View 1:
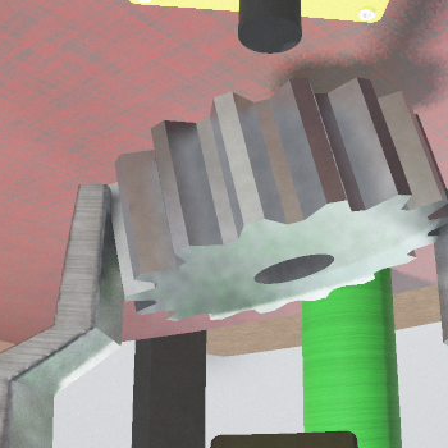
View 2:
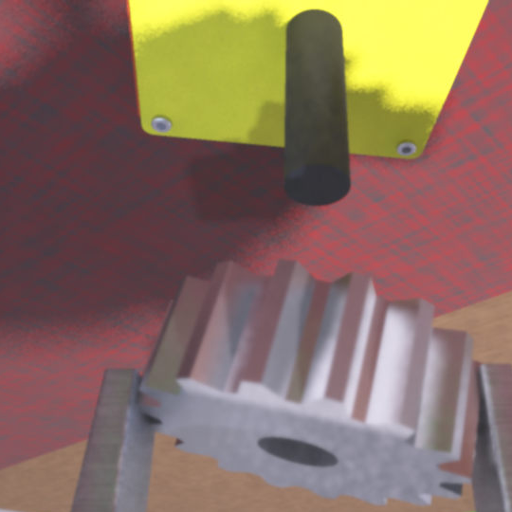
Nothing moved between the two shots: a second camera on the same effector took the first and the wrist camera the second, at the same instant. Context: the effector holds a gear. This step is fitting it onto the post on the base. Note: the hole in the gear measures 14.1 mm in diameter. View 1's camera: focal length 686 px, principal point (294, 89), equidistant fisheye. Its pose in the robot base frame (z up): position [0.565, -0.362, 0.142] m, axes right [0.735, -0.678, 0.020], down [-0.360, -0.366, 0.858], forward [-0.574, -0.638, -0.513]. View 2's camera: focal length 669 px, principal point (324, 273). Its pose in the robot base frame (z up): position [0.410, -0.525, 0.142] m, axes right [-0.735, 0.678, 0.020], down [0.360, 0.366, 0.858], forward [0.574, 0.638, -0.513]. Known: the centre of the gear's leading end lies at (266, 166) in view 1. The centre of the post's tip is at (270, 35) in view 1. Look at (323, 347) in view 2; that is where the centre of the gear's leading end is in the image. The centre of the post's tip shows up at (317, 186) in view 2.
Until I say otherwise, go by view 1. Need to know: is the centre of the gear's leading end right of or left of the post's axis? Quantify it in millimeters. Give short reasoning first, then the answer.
Leading end at (266, 166), post at (270, 35)
Gap along the axis ≈ 32.9 mm
Pushed straight on, it lands at (266, 19)
Its miss has a component of 3.6 px left
Scale that way ≈ 4.8 px/mm
Offset = 3.6 / 4.8 = 0.8 mm
Answer: left, 0.8 mm

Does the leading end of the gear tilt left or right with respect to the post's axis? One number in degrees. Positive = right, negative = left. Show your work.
Leading end at (266, 166)
10 mm back along its center line: (279, 217)
If it were straight, that would be at (266, 218)
The difference has a component of 13.5 px right
At about 5.74 px/mm, that's 13.5 / 5.74 = 2.4 mm
Its rear end leans asin(2.4 / 10) = 14° that way, so its leading end points left
Answer: -14

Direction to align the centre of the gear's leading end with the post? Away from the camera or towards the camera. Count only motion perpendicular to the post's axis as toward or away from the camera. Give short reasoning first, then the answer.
View 1: leading end at (266, 166), post at (270, 35)
View 2: leading end at (323, 347), post at (317, 186)
Let g be the gap along the axis, d the offset away from view 1's camera, and s the offset to the right in view 1
s ≈ -0.7 mm
In view 1 it looks 23.6 mm out along the axis: 0.82 g + 0.58 d = 23.6
In view 2 it looks 29.4 mm out along the axis: 0.79 g - 0.62 d - 0.02 s = 29.4
Solving: g = 32.8 mm, d = -5.6 mm
Answer: away
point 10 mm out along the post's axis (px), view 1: (270, 75)
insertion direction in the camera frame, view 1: [-0.02, -0.86, 0.51]
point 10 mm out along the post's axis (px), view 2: (318, 226)
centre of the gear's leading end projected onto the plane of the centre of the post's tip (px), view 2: (320, 203)

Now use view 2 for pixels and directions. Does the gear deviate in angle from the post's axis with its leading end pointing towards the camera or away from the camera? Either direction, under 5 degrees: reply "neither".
neither
